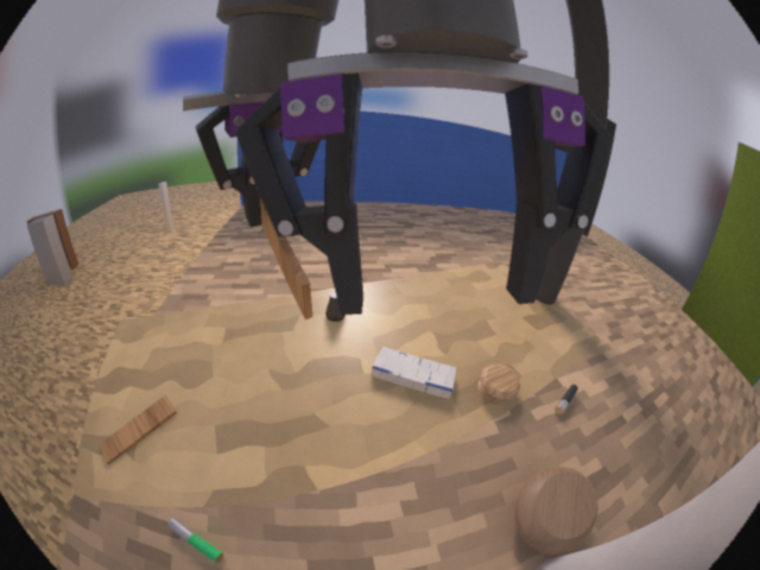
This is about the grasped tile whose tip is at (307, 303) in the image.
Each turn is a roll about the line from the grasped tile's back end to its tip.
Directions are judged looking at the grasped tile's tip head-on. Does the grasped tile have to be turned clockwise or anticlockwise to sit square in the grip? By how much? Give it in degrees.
Clockwise, 5°
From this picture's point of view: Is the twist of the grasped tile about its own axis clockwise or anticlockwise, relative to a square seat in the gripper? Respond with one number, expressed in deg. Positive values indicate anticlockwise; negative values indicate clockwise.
5
